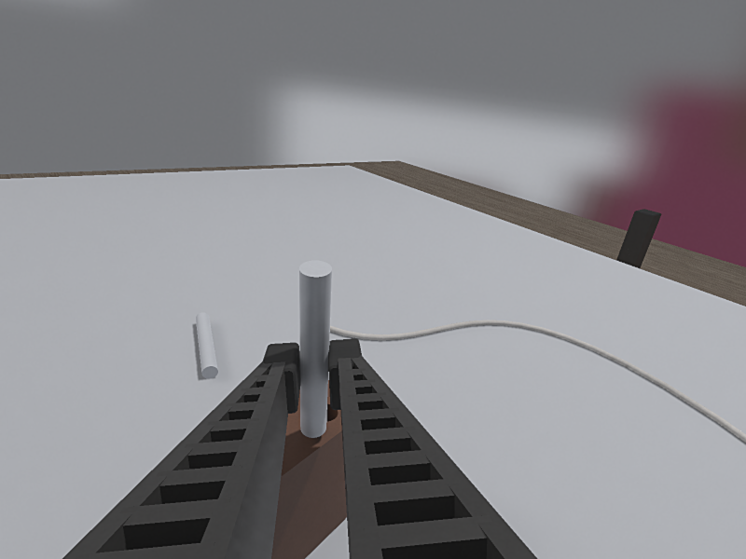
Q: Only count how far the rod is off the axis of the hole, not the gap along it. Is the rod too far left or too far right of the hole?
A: left
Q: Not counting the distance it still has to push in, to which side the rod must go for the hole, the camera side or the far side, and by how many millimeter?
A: To the far side, 10.1 mm.
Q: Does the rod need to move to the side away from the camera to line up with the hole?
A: Yes
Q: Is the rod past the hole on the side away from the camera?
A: No
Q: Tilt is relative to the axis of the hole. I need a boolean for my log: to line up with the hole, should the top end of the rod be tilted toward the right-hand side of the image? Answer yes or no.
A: yes
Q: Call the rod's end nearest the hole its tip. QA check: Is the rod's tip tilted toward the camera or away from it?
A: The tip is tilted 7° away from the camera.
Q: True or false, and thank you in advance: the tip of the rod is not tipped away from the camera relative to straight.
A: False
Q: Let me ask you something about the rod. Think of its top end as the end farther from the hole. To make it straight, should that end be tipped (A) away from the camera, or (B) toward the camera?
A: A
